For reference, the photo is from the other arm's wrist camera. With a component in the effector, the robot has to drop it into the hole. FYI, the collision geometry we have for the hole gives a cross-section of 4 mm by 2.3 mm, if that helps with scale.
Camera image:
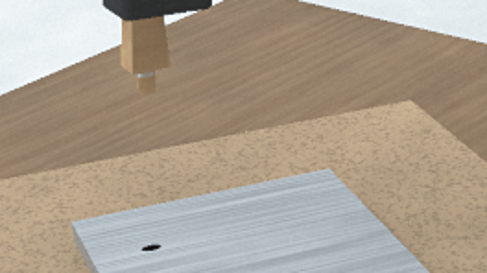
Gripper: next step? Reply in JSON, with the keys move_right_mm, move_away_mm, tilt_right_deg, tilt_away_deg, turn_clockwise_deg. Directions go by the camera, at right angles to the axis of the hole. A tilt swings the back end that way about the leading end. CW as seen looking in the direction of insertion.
{"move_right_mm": -2.8, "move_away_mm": 0.5, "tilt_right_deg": -3, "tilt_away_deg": 0, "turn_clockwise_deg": 10}
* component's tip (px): (147, 92)
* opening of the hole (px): (151, 247)
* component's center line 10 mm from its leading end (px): (144, 41)
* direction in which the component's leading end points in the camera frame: [-0.02, 0.81, 0.58]
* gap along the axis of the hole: 33.6 mm
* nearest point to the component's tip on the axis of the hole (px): (132, 92)
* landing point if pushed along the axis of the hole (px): (165, 247)
